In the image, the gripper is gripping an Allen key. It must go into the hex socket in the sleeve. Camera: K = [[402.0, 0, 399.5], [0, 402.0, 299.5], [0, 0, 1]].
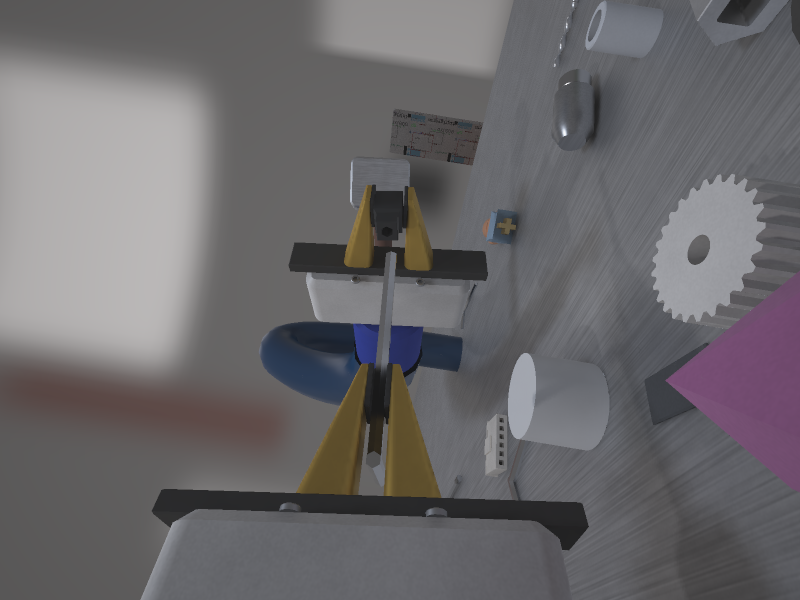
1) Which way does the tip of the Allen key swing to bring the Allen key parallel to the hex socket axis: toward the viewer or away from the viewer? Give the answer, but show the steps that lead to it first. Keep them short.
Tip at [391, 254]
50 mm back along its center line: [381, 368]
If it were straight, that would be at [382, 354]
The difference has a component of 16.1 px away from the viewer
At about 1.8 px/mm, that's 16.1 / 1.8 = 8.9 mm
Its back end leans asin(8.9 / 50) = 10° that way, so its tip points toward the viewer
So: Away
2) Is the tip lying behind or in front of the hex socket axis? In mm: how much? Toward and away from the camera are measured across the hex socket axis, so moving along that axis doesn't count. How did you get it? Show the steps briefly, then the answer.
Tip at [391, 254], hex socket at [386, 231]
Gap along the axis ≈ 15.9 mm
Pushed straight in, it lands at [393, 231]
Its miss has a component of 1.3 px toward the viewer
Scale that way ≈ 1.89 px/mm
Offset = 1.3 / 1.89 = 0.7 mm
So: In front, 0.7 mm
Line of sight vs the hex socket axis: 36 degrees
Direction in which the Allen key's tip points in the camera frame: [0.05, -0.83, 0.56]
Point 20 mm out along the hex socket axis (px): [383, 261]
